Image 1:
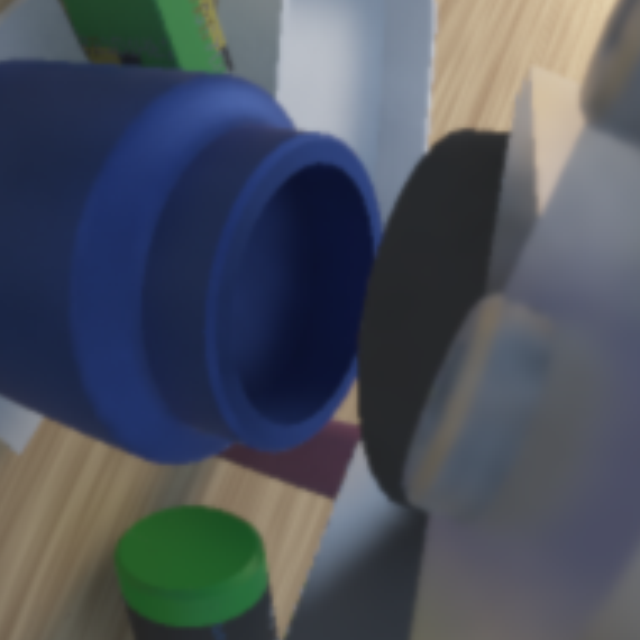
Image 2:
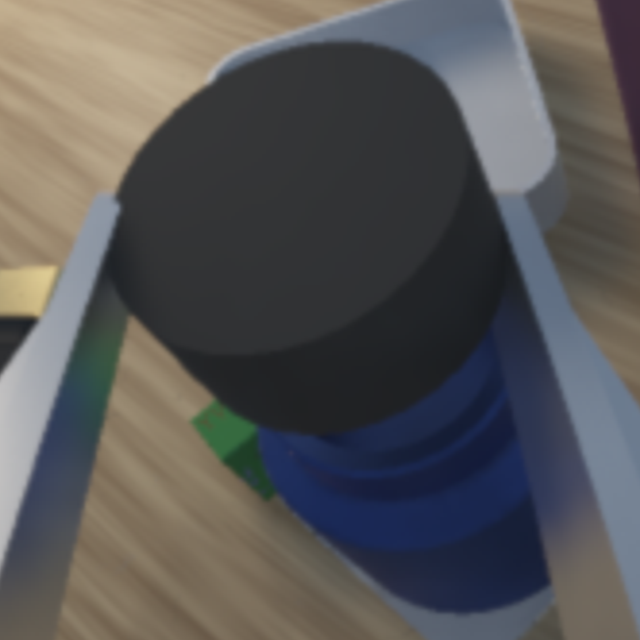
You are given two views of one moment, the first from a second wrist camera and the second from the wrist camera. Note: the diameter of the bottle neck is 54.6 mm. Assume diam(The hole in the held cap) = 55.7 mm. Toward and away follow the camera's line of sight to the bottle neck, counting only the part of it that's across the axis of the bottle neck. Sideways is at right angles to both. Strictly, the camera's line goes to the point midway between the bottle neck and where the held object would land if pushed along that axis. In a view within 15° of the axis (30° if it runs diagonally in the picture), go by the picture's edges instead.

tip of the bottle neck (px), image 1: (312, 295)
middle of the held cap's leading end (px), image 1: (448, 320)
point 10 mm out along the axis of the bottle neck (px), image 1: (364, 306)
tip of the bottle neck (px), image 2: (383, 344)
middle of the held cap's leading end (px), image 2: (338, 277)
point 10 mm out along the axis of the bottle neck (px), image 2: (367, 319)
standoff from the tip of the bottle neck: 24.8 mm
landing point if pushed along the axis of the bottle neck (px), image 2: (381, 345)
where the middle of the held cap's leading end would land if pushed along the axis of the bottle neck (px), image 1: (312, 293)
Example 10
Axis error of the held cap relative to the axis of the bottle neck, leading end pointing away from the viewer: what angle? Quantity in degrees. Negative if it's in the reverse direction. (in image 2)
0.0
